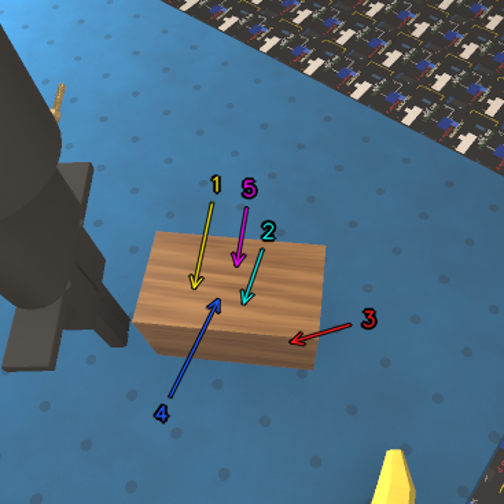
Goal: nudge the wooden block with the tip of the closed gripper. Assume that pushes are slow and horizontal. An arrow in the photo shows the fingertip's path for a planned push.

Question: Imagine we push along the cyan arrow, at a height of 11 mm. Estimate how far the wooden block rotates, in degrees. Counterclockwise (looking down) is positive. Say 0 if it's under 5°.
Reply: 0
